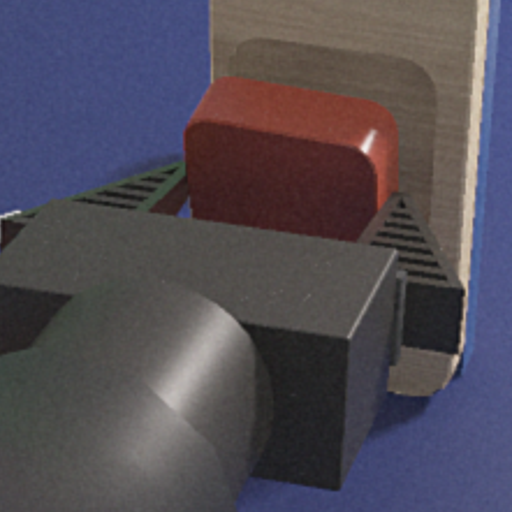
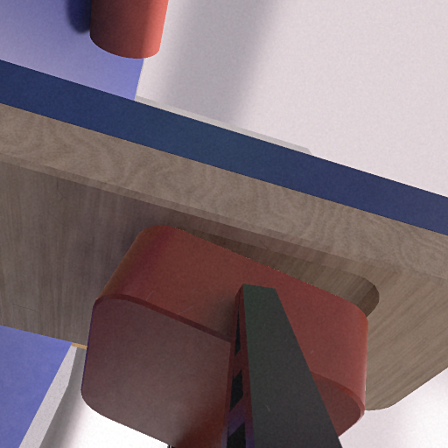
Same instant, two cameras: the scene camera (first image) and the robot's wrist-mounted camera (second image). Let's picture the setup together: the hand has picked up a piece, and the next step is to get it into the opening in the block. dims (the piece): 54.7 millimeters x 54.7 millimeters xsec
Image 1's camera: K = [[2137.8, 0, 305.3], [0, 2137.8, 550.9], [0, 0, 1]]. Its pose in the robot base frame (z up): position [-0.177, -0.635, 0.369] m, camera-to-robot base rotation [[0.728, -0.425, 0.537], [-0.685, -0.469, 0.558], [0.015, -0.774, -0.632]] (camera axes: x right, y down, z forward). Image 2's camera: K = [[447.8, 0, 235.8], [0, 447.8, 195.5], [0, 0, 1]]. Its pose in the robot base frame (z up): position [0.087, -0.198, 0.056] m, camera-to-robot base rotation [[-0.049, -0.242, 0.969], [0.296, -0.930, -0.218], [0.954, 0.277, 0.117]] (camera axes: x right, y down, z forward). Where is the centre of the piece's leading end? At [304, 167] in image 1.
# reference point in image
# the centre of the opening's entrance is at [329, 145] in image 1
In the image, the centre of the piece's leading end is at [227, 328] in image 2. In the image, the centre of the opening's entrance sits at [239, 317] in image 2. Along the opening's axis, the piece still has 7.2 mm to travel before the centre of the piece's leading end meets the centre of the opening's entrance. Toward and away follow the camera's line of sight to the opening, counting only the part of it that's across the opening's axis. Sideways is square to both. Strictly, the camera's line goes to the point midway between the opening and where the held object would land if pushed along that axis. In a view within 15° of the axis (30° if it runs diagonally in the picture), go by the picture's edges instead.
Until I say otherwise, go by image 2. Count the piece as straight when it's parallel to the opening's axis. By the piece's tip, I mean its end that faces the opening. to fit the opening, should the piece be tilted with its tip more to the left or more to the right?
left
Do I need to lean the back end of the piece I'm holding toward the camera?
No.
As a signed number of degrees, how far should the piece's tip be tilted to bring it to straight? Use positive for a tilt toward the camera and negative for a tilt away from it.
+4°
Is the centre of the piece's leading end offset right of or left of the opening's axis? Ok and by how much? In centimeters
left, 0.27 cm
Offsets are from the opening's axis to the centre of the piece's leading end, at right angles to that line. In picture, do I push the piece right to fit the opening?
Yes
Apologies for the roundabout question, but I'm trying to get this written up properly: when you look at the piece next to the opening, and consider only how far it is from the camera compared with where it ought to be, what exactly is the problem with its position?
It's too close to the camera
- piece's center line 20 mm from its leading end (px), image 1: [281, 212]
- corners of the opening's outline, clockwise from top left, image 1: [227, 32], [439, 62], [427, 254], [229, 222]
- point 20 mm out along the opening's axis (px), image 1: [309, 179]
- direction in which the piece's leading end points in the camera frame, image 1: [0.32, -0.72, 0.62]
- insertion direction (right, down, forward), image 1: [0.28, -0.60, 0.75]
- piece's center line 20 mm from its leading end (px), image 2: [201, 405]
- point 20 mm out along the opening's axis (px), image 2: [230, 391]
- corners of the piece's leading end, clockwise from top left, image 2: [145, 214], [379, 313], [287, 412], [116, 339]
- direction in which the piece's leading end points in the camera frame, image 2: [0.26, -0.60, 0.76]
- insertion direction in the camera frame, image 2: [0.11, -0.68, 0.72]
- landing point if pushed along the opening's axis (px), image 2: [230, 304]
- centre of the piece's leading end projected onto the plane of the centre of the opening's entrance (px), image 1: [311, 155]
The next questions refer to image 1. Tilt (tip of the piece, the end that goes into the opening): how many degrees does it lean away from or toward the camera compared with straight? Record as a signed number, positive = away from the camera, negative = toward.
-10°
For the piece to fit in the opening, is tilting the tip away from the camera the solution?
Yes
